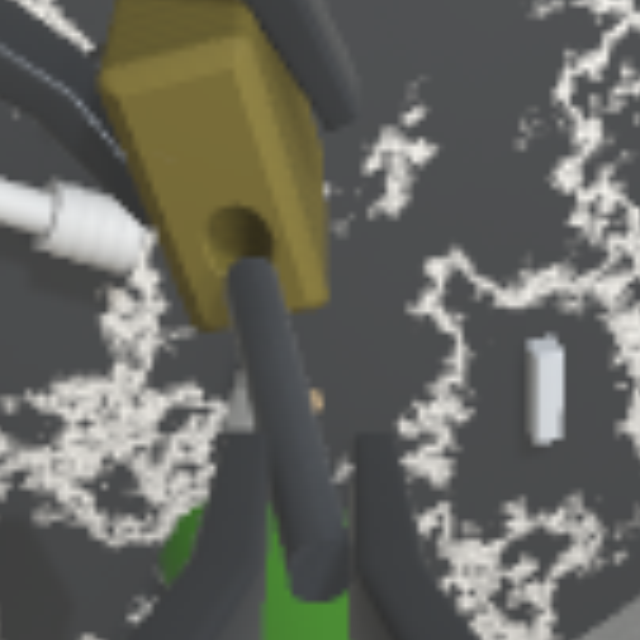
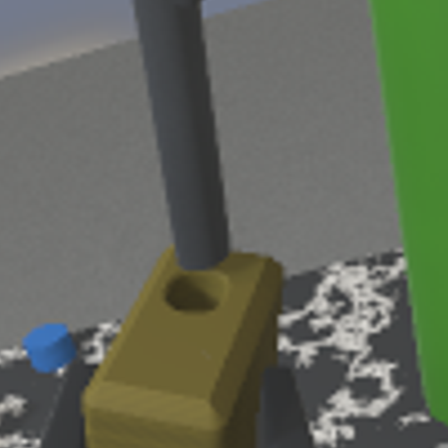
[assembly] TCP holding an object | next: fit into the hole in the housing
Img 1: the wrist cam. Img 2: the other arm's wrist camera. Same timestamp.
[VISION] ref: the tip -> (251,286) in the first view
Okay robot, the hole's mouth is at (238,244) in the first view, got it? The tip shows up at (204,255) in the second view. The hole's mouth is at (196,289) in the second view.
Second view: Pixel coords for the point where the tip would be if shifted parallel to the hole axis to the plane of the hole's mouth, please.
(204,270)
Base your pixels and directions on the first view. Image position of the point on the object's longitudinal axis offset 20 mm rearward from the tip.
(277,391)
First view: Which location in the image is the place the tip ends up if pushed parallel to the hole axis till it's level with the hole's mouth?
(251,275)
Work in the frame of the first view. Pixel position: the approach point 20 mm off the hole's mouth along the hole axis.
(233,349)
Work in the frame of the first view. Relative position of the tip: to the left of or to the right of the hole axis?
Right
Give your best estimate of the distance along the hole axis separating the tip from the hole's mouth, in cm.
0.23 cm
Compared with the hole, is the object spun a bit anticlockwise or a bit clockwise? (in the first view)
clockwise
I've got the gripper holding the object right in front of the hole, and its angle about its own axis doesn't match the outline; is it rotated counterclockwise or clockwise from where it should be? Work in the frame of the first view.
It's rotated 16° clockwise from where it should be.
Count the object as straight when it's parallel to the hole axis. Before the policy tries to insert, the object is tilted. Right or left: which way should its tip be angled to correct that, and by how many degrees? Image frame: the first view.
Right, 9 degrees
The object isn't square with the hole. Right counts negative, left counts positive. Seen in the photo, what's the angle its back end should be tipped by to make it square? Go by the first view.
9°
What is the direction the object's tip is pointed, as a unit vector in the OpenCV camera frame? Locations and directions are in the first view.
[-0.16, -0.68, 0.71]
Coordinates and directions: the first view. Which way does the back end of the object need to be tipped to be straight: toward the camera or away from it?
The back end needs to be tipped away from the camera.
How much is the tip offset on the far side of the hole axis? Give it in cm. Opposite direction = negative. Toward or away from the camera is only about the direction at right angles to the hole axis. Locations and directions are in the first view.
0.41
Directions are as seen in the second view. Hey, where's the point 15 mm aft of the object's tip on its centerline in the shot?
(187,144)
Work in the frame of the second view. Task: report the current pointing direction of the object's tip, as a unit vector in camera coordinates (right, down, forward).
[0.15, 0.76, 0.63]
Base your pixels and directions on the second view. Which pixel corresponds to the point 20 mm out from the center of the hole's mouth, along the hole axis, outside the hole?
(197,142)
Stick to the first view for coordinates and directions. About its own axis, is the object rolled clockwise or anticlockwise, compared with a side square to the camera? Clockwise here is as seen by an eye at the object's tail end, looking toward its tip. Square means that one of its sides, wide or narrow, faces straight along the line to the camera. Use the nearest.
Clockwise
